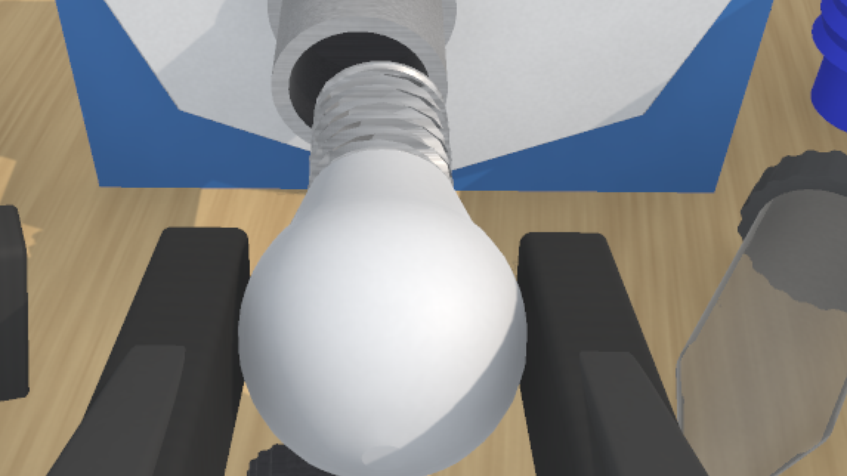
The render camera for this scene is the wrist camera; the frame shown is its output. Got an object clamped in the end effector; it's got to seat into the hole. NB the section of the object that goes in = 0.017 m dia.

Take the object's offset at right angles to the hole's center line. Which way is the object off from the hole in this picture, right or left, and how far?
Right, 2.7 mm
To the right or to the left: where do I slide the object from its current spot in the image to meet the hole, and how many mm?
To the left, 2.7 mm
